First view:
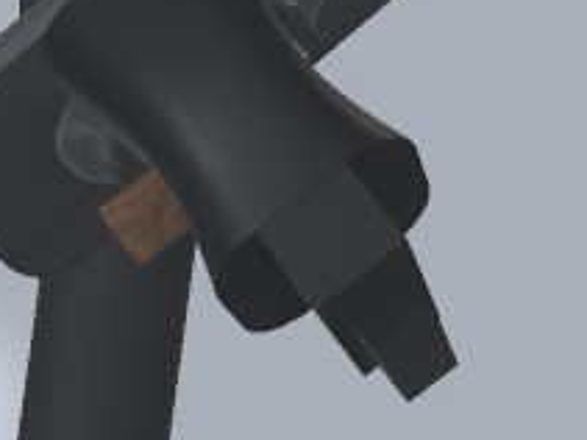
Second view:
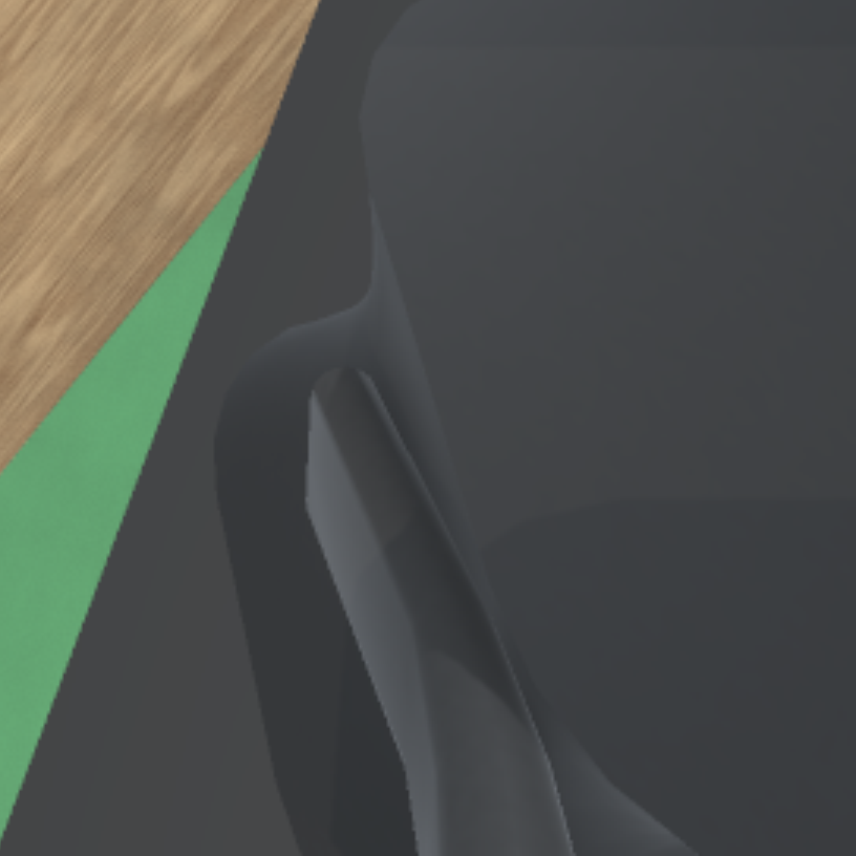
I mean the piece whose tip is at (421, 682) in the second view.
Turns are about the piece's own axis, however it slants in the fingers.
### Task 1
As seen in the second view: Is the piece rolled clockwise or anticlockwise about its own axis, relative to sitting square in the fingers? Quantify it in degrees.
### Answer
Anticlockwise, 5°
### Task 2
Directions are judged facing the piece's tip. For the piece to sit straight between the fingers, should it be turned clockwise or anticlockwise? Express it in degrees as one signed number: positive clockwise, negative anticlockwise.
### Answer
-5
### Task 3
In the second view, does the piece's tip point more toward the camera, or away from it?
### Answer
Away
